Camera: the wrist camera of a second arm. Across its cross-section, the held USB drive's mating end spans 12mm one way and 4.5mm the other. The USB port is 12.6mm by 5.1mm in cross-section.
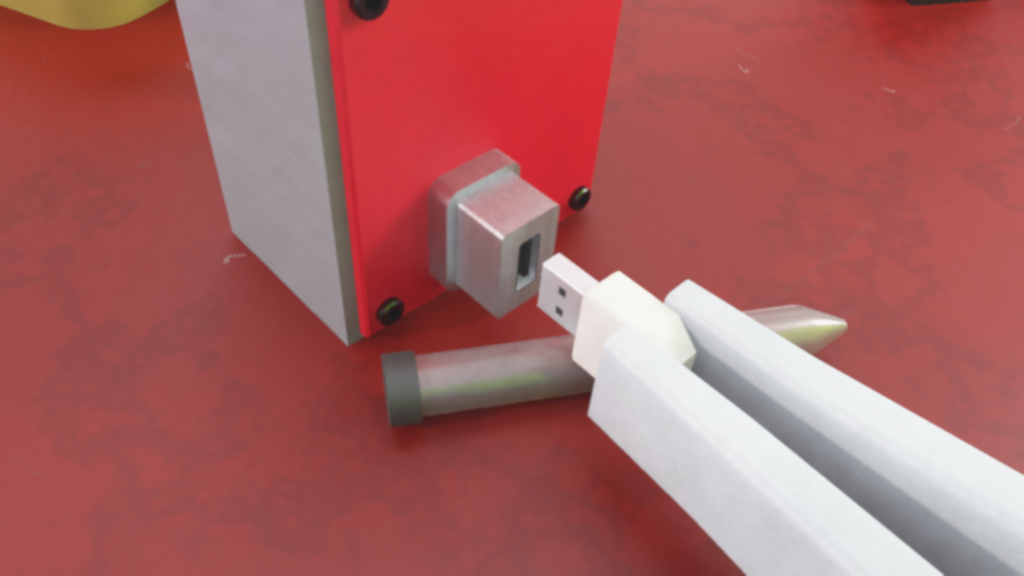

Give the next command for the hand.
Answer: It's lined up and straight, so guide it straight in.
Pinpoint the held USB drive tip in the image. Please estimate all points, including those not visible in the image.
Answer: (547, 279)
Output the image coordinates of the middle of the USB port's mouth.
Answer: (527, 263)
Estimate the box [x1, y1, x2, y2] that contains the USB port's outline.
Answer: [516, 233, 539, 291]
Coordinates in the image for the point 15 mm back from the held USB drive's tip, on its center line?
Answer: (605, 324)
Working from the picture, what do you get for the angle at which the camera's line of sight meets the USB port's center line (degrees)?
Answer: 61 degrees
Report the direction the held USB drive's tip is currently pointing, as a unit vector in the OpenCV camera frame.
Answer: [-0.69, -0.55, 0.47]
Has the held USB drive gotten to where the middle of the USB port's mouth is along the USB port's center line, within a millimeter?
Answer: No
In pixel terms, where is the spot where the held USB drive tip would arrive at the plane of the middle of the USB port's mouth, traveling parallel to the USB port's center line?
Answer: (527, 264)
